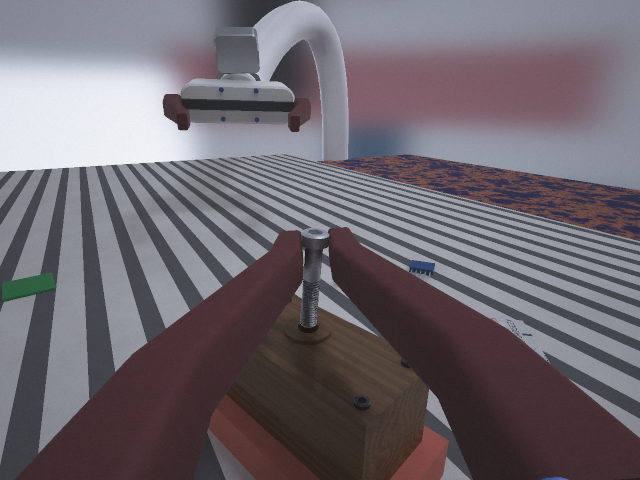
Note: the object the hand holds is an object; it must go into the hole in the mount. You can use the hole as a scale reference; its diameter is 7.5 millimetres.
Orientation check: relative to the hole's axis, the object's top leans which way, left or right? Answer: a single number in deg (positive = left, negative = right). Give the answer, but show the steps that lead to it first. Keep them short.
Tip at [308, 323]
30 mm back along its center line: [314, 245]
If it were straight, that would be at [308, 244]
The difference has a component of 6.1 px right
At about 3.04 px/mm, that's 6.1 / 3.04 = 2.0 mm
Its top leans asin(2.0 / 30) = 4° that way, so its tip points left
Final answer: -4
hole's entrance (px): [308, 327]
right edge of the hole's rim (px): [318, 327]
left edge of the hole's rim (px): [297, 327]
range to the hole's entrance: 13.7 cm
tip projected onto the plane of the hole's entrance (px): [308, 327]
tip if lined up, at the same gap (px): [308, 323]
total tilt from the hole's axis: 4°
